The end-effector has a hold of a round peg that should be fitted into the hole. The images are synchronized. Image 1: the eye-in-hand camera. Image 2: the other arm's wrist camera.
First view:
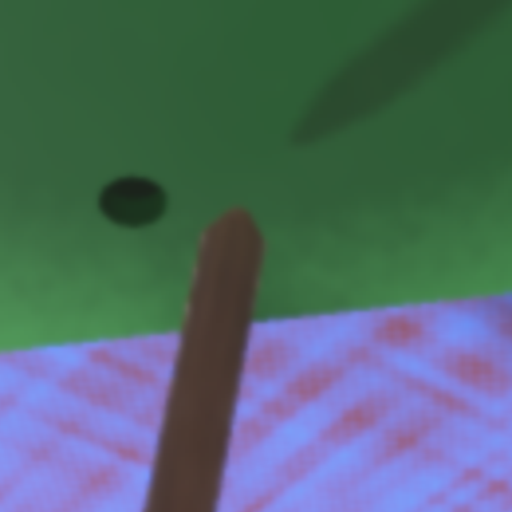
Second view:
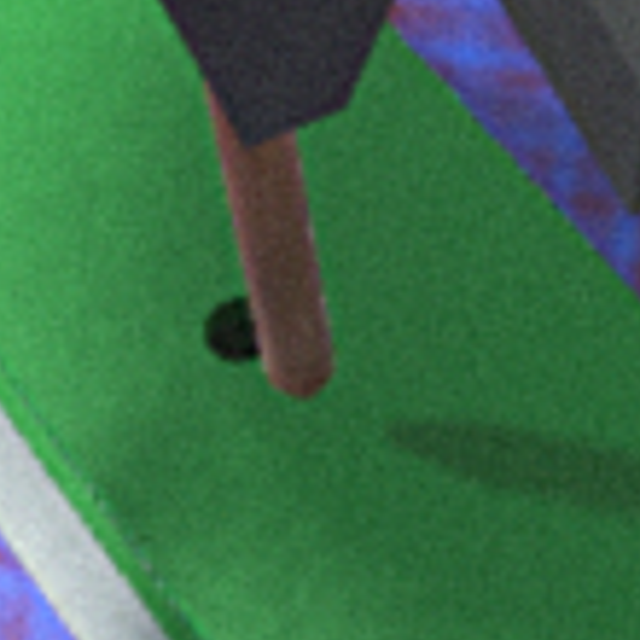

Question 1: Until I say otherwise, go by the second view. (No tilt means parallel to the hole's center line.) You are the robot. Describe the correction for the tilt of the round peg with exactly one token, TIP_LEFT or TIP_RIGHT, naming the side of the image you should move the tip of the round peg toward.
TIP_LEFT
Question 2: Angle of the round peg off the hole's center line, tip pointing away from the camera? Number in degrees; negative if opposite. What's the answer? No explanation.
-9
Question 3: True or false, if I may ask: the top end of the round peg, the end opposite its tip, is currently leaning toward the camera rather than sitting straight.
False
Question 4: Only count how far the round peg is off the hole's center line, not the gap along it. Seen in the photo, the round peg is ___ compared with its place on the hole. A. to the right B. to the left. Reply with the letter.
A
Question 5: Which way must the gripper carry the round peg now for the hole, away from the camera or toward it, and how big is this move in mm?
Away from the camera, 6.5 mm.
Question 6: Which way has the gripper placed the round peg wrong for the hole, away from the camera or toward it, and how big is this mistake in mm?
Toward the camera, 6.5 mm.
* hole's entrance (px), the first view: (133, 202)
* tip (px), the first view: (238, 216)
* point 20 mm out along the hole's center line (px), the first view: (128, 425)
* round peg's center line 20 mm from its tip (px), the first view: (193, 441)
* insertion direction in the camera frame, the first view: [0.02, -0.83, 0.55]
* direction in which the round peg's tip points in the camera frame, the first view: [0.17, -0.82, 0.55]
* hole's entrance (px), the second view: (239, 329)
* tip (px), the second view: (305, 388)
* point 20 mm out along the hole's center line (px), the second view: (213, 174)
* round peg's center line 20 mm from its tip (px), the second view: (266, 192)
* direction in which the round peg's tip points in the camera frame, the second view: [0.04, 0.67, 0.74]
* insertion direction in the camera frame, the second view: [-0.02, 0.56, 0.83]
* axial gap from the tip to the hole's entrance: 3.0 mm
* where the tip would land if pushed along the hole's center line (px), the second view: (307, 408)
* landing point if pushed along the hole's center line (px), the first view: (237, 185)
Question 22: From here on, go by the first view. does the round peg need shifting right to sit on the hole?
no
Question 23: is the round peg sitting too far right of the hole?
yes
